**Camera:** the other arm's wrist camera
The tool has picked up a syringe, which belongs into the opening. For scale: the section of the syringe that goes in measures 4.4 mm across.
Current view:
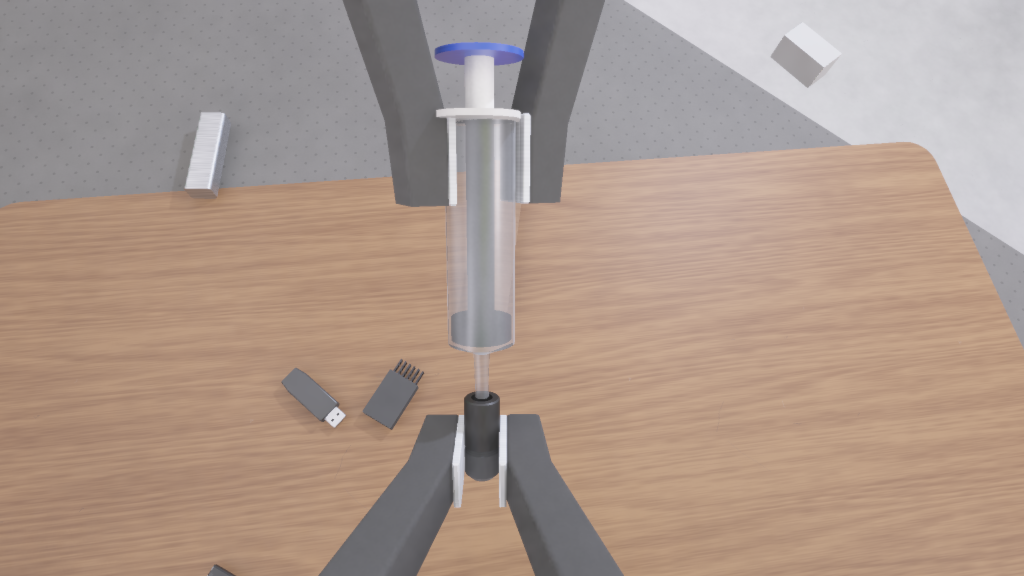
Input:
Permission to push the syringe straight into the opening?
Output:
Yes. It's lined up and straight, so slide it straight in.
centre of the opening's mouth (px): (481, 397)
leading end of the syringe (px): (481, 396)
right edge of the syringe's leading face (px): (488, 396)
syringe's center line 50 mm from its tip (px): (480, 217)
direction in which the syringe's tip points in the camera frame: [0.00, 0.98, 0.21]
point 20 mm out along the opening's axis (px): (481, 328)
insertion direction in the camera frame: [0.00, 0.98, 0.21]
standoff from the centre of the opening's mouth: 0 mm
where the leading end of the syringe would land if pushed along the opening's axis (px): (481, 397)
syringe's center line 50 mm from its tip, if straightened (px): (480, 217)
